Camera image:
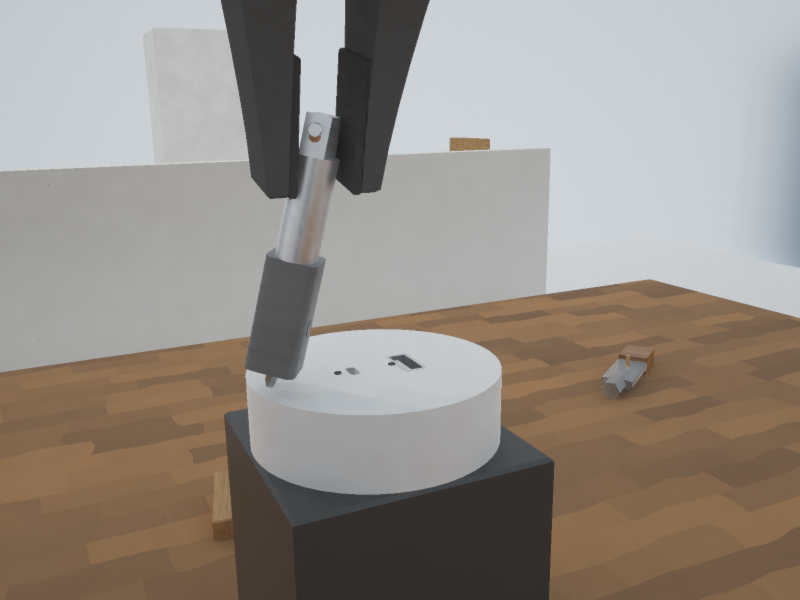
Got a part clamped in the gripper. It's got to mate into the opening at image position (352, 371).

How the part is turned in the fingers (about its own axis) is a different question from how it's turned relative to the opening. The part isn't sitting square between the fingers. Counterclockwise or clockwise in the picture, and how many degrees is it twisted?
Clockwise, 31°
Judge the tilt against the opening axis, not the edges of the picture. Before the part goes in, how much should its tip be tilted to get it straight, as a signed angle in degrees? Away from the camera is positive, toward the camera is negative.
-3°
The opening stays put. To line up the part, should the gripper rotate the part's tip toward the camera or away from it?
Rotate the tip 3° toward the camera.
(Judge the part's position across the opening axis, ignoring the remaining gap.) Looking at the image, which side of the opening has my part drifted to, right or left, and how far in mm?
Left, 21 mm
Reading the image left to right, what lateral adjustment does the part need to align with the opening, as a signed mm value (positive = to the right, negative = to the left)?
+21 mm
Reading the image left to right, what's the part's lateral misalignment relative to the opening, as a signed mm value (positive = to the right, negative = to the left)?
-21 mm
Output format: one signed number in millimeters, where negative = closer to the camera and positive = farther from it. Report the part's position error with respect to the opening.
-11
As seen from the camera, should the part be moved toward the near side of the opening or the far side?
far
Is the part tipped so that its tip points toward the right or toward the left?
Its tip points toward the left.
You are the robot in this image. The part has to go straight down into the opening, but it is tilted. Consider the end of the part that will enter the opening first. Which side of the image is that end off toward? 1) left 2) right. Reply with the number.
1
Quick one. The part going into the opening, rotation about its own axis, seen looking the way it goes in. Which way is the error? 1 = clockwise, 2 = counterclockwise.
1
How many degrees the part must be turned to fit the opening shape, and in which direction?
31° counterclockwise
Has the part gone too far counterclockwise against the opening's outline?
No
